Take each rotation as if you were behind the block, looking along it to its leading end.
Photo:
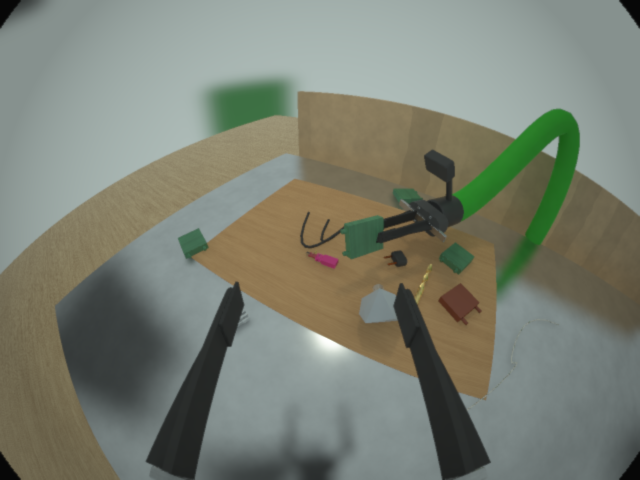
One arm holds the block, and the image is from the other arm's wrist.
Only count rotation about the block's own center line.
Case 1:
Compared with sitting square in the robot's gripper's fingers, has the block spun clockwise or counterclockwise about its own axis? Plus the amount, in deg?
20° clockwise
